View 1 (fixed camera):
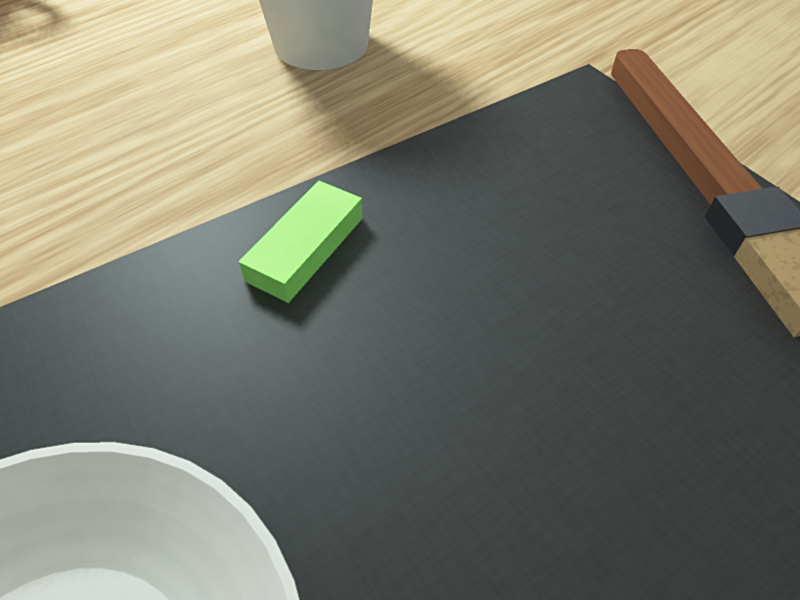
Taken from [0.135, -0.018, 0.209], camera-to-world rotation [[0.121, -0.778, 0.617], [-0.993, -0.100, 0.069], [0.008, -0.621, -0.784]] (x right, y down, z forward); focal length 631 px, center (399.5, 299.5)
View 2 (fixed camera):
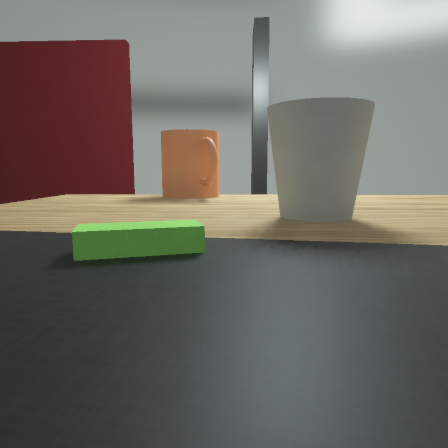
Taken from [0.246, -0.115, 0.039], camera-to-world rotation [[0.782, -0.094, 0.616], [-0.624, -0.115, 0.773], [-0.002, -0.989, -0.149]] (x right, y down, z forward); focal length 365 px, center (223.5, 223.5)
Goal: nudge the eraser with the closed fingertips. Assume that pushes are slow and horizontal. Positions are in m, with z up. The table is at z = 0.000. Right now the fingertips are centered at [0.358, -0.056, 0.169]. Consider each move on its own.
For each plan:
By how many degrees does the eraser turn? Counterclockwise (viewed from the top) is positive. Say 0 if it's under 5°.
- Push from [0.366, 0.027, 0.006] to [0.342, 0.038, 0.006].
0
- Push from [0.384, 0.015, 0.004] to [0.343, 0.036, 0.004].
0
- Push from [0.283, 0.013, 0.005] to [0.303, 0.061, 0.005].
-30
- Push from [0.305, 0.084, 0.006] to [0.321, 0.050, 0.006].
22
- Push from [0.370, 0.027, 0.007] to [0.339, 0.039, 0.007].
0
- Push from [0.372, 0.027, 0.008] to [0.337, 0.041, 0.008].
0
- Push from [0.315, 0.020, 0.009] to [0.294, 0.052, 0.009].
-14
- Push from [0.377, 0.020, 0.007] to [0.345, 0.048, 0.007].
12
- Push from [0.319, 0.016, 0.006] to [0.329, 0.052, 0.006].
34
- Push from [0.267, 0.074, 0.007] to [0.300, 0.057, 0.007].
0
